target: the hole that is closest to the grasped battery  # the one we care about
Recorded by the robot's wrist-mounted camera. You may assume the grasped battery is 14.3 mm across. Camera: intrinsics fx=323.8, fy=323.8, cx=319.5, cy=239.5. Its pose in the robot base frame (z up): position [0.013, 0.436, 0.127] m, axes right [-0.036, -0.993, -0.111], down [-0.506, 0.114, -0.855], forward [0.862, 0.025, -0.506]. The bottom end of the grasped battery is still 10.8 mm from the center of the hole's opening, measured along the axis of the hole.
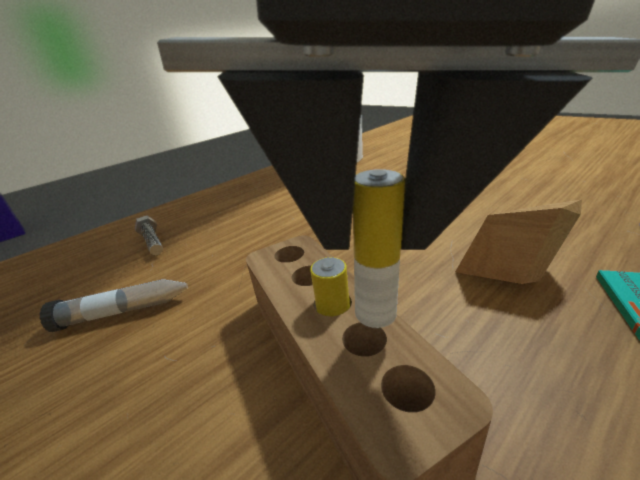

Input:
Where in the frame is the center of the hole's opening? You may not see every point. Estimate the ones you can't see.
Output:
(364, 338)
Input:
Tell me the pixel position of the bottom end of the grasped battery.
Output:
(375, 313)
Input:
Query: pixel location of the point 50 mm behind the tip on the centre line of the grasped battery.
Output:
(378, 177)
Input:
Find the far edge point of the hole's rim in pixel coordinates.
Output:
(363, 322)
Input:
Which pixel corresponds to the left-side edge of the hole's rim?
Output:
(342, 338)
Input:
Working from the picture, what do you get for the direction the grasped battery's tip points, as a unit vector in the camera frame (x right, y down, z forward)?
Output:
[0.07, 0.86, 0.51]
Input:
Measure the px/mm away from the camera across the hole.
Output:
2.1
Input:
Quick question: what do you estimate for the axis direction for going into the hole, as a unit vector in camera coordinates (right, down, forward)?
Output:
[0.11, 0.86, 0.51]
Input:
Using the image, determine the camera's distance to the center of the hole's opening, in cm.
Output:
12.5 cm
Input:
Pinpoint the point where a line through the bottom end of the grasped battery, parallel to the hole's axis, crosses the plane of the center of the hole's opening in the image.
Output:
(376, 335)
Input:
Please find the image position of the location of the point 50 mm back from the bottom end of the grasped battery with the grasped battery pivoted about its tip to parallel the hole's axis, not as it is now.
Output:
(371, 177)
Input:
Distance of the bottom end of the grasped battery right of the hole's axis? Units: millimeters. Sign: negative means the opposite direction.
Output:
4
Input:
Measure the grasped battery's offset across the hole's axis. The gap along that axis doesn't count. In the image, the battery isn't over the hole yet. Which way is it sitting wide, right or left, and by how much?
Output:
Right, 4 mm
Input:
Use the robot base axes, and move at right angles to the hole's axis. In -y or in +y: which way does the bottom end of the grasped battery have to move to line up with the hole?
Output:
+y
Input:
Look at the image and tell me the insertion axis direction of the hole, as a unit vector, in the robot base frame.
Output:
[0.00, 0.00, -1.00]
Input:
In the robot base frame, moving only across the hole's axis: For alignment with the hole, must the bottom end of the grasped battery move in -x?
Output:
yes
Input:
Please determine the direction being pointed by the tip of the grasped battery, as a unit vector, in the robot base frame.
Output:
[0.00, 0.04, -1.00]
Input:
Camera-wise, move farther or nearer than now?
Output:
Nearer
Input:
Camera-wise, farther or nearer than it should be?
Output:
Farther
